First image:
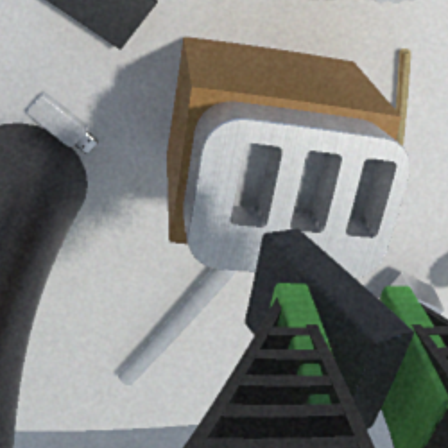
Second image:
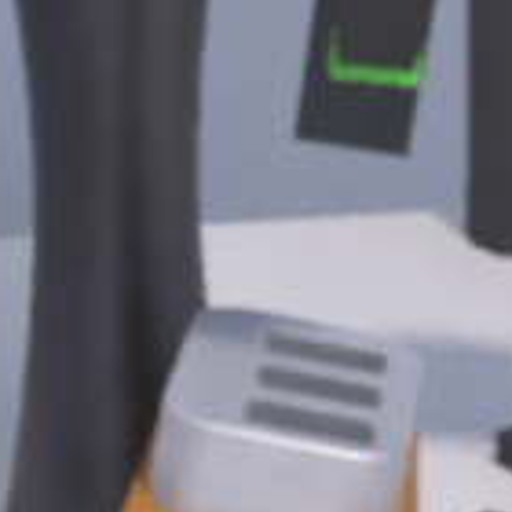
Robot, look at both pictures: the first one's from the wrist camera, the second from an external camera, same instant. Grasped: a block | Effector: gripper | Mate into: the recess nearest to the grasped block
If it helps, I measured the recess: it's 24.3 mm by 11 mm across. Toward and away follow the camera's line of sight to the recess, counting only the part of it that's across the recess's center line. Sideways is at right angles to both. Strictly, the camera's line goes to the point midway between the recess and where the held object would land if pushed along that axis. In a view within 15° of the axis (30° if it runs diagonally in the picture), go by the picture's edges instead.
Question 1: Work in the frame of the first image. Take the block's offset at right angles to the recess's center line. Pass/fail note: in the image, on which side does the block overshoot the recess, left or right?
Left

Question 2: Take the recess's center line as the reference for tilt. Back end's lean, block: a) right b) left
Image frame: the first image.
a

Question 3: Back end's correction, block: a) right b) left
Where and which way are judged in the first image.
b

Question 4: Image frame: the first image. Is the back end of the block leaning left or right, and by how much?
Right, 16°

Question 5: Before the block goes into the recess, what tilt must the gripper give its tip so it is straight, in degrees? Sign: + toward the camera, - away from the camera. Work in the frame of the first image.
-12°

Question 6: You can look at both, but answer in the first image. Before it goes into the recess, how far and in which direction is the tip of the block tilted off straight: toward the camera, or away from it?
12° toward the camera

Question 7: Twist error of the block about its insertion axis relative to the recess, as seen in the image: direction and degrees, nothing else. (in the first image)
counterclockwise 3°
